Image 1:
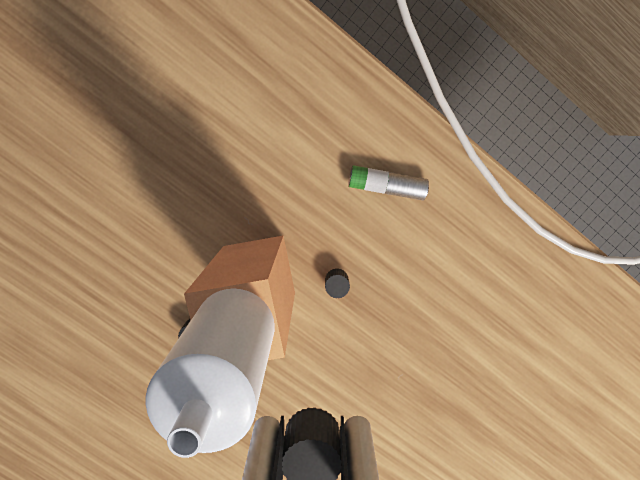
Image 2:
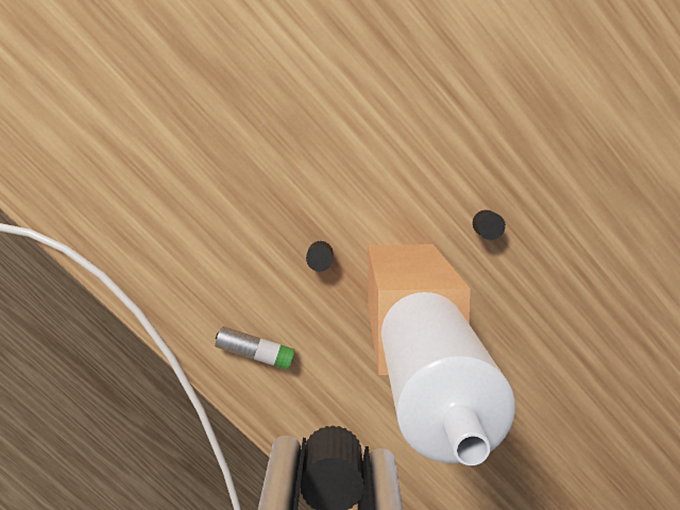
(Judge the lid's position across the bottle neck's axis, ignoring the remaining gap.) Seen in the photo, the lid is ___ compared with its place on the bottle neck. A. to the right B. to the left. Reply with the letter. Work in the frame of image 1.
A

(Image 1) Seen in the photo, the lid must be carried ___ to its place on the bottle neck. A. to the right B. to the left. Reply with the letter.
B

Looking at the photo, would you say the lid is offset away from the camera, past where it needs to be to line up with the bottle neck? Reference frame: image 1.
No

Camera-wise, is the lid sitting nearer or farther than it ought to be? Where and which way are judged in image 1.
nearer

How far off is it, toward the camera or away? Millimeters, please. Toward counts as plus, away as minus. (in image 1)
+14.8 mm
